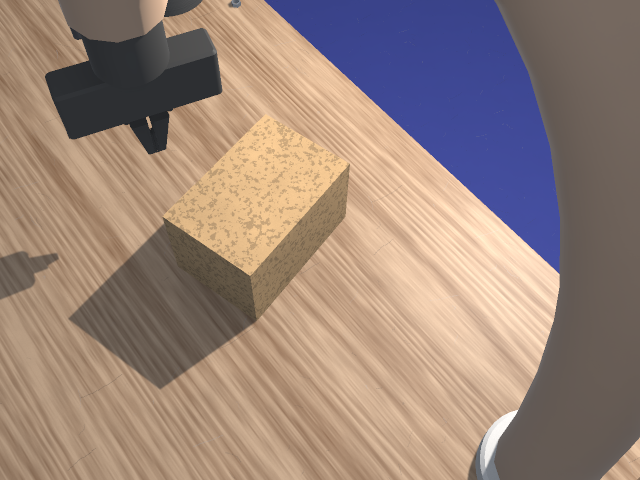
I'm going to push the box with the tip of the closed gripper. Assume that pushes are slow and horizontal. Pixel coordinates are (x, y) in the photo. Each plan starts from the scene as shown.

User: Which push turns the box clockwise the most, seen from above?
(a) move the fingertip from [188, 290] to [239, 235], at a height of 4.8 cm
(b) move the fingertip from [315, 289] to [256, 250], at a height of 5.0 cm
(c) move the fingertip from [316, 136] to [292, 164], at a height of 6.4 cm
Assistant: (b)

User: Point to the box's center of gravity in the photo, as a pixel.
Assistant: [261, 216]
